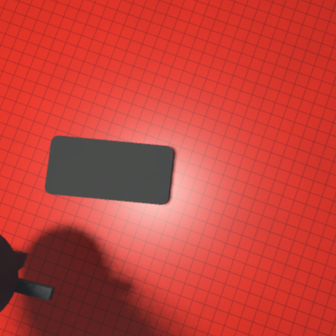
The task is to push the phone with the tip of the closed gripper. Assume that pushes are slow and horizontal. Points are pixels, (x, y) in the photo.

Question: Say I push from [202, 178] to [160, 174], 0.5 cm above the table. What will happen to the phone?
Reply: It slides along with almost no turn.
